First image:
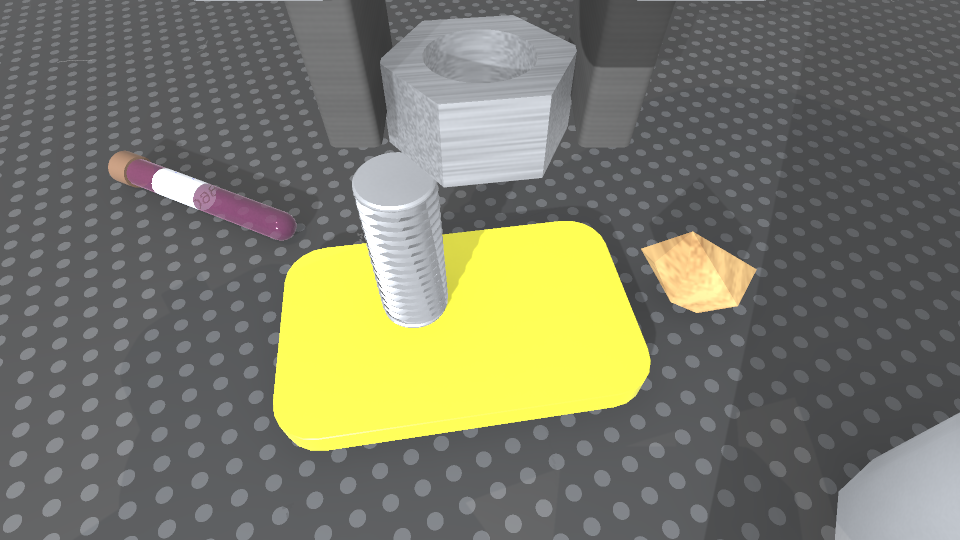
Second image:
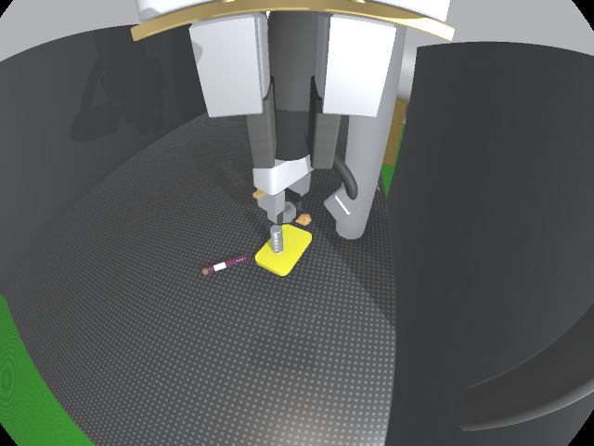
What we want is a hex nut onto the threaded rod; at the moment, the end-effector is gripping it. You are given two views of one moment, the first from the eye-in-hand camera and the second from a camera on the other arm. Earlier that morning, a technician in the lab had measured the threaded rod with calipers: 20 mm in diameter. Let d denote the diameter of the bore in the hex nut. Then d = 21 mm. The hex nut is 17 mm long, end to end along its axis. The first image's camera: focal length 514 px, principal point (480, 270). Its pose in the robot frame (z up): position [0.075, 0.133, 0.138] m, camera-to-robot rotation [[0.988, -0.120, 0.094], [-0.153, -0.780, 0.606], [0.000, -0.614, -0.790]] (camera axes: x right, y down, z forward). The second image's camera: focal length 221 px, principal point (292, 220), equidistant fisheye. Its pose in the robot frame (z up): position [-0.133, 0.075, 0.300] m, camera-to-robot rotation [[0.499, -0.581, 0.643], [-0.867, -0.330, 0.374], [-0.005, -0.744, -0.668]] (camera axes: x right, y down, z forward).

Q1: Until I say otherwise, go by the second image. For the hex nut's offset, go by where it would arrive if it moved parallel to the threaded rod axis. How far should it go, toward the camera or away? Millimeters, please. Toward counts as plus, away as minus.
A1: +13.4 mm
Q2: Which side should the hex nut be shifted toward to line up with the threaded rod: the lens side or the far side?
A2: the lens side
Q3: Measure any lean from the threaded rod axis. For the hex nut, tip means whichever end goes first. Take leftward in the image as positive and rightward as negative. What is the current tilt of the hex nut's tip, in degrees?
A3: -3°
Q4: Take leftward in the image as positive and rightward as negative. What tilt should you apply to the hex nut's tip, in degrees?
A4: 3°
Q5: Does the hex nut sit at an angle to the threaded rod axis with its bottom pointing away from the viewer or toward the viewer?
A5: toward
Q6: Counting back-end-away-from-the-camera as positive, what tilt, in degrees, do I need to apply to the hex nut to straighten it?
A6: -3 degrees
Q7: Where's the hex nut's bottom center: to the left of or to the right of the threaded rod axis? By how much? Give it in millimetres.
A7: right, 14.3 mm
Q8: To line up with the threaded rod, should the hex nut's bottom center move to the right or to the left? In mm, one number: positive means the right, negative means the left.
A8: -14.3
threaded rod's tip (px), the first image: (394, 178)
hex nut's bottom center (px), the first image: (480, 135)
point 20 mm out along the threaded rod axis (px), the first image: (380, 101)
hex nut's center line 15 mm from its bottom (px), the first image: (480, 64)
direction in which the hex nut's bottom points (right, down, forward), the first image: [0.00, 0.67, 0.74]
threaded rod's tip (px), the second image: (276, 228)
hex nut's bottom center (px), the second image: (284, 216)
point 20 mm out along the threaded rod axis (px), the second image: (275, 219)
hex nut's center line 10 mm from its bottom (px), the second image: (284, 211)
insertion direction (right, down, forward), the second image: [0.01, 0.74, 0.67]
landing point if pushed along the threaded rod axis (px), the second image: (284, 222)
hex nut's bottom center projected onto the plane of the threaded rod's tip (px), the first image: (480, 181)
